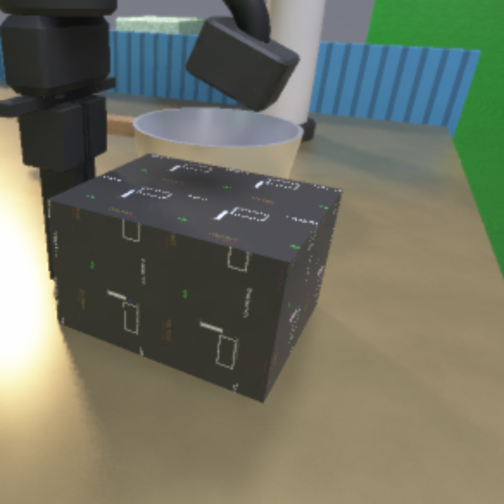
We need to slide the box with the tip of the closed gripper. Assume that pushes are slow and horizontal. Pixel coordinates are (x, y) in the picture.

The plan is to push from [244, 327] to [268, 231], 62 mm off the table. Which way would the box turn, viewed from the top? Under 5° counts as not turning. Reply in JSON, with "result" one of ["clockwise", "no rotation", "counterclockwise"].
{"result": "counterclockwise"}
